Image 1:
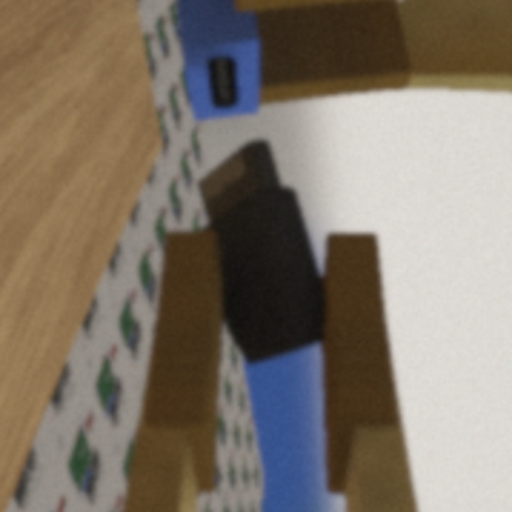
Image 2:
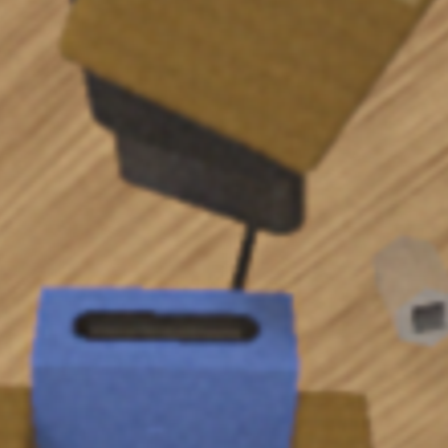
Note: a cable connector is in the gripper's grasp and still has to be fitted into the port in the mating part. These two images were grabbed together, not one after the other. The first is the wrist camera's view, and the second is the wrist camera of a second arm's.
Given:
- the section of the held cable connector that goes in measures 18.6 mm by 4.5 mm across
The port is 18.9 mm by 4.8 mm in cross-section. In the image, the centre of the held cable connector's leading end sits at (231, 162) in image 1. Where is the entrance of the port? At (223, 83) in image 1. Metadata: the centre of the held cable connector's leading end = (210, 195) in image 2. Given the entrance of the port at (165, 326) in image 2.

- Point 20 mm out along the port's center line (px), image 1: (236, 193)
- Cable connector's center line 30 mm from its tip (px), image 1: (284, 347)
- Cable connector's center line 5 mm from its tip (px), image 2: (207, 154)
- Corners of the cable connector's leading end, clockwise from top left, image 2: (137, 151), (313, 212), (290, 244), (110, 180)
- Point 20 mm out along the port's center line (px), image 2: (170, 159)
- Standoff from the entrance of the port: 16 mm
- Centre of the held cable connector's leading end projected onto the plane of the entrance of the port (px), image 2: (203, 325)
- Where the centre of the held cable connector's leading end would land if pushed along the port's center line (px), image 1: (220, 73)
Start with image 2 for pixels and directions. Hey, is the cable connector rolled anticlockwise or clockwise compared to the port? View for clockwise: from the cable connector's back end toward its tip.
Clockwise
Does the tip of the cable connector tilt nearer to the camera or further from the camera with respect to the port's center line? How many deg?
Further, 9 degrees
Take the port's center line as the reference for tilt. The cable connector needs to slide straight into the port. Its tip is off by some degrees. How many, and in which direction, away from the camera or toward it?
9 degrees, away from the camera.
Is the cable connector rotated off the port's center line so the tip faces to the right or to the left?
Right
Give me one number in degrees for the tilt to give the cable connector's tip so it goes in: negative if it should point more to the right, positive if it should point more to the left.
+6°
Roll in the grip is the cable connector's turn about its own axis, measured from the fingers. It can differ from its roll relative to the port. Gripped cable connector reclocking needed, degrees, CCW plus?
+32°
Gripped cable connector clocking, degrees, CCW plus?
-32°
